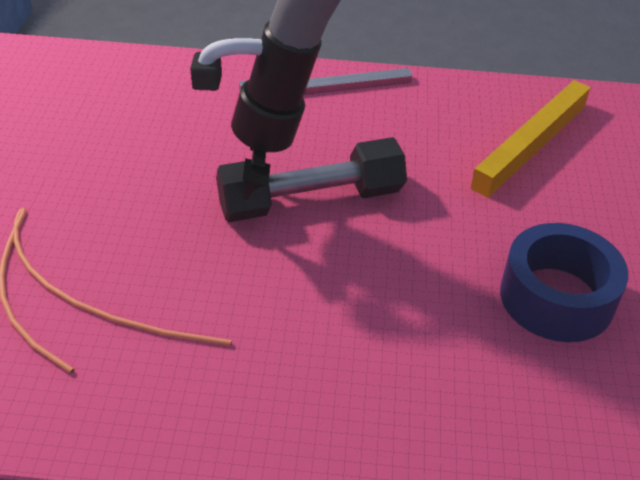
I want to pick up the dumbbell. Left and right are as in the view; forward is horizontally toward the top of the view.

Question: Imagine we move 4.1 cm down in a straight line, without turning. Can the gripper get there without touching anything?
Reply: No.
